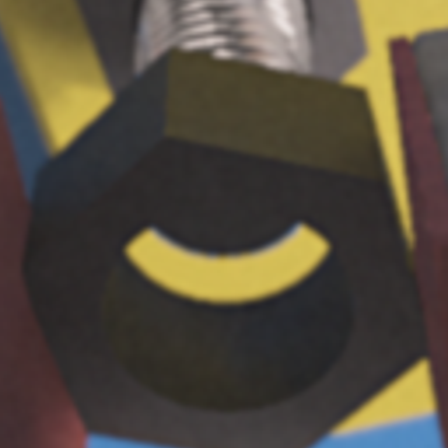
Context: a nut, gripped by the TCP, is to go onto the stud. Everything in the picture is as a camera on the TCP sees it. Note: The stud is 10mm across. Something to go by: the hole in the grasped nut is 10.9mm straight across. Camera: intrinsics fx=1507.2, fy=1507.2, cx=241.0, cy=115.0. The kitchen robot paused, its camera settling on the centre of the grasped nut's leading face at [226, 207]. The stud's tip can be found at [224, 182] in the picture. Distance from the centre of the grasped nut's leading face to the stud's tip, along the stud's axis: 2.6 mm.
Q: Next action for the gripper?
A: It's lined up and straight, so push it straight on.
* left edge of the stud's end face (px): [128, 184]
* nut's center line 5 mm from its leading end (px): [227, 267]
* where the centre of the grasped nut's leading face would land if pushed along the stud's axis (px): [226, 179]
